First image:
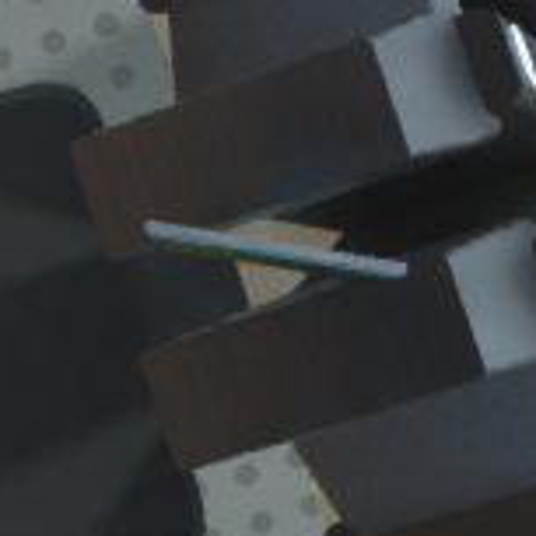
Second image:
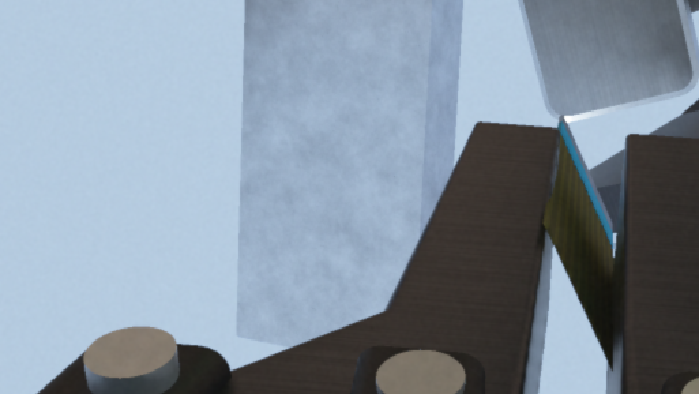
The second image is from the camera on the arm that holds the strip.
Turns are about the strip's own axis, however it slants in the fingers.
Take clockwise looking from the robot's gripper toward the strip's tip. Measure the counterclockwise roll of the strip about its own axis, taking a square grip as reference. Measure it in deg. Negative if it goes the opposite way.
28
